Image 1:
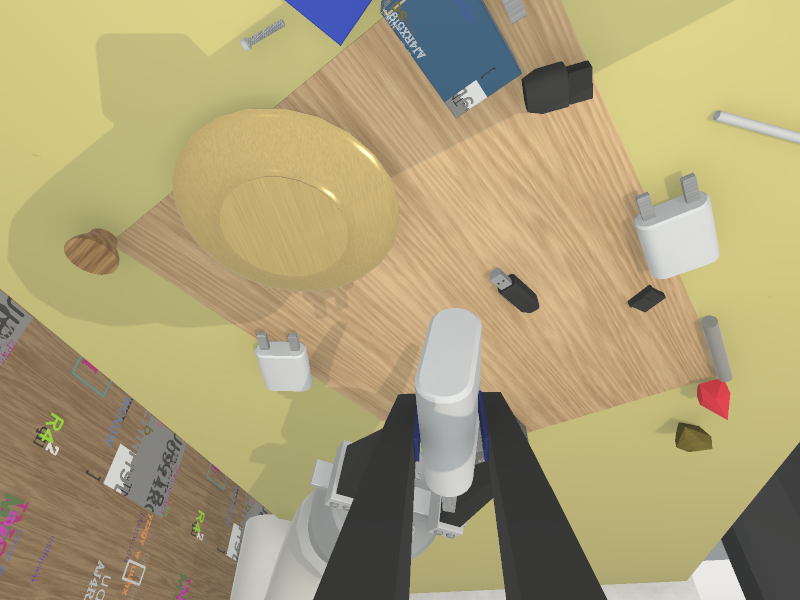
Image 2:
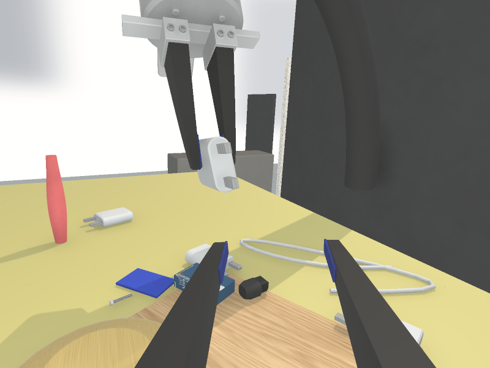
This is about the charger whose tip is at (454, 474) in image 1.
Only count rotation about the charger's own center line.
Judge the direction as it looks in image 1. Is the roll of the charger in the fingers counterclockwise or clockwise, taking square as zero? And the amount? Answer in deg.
clockwise, 10 degrees
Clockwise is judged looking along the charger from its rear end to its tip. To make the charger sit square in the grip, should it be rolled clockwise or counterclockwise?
counterclockwise
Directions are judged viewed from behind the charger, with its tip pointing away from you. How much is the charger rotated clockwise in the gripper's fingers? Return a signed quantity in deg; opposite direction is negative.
+10
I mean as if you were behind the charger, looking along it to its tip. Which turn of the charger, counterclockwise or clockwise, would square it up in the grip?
counterclockwise
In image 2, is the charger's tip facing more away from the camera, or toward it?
toward
